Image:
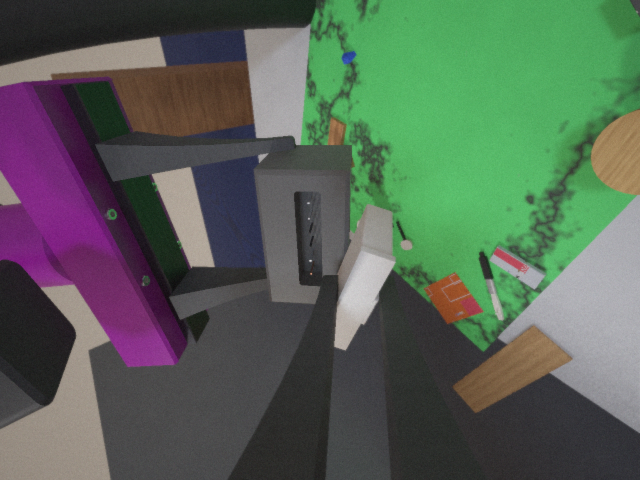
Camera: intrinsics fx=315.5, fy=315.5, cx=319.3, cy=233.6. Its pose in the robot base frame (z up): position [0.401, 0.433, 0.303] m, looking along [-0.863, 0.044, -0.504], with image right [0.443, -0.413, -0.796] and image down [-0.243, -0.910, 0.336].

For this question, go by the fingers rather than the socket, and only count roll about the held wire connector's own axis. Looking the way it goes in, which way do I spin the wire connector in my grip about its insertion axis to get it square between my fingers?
Counterclockwise
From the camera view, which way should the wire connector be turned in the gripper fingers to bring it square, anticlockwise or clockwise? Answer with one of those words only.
anticlockwise
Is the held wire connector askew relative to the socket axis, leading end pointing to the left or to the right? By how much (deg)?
Right, 4°
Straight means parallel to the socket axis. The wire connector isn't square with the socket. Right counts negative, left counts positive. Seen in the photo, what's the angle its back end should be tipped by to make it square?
-4°
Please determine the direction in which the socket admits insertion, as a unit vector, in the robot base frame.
[-0.59, 0.43, -0.68]
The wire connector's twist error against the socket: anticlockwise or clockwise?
The twist error is clockwise.
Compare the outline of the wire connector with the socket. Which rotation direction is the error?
Clockwise
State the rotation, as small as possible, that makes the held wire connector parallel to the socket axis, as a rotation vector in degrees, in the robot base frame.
[-1, 7, 5]
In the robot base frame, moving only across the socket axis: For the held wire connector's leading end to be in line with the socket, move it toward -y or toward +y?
+y
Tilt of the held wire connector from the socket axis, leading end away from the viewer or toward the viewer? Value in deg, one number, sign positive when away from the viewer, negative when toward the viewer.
-7
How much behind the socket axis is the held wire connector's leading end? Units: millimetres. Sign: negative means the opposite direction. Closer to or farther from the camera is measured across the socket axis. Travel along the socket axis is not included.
-1.8
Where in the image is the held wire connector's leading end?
[359, 252]
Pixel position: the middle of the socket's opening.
[309, 242]
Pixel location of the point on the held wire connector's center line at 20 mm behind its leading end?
[353, 294]
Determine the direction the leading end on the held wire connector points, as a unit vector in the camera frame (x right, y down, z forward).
[0.18, -0.57, 0.80]
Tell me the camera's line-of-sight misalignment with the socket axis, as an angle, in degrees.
31°
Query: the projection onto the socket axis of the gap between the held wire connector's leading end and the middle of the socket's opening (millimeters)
5.4 mm
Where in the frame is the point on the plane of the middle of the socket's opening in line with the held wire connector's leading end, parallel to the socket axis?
[359, 244]
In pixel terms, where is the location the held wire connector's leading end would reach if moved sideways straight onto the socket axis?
[307, 250]
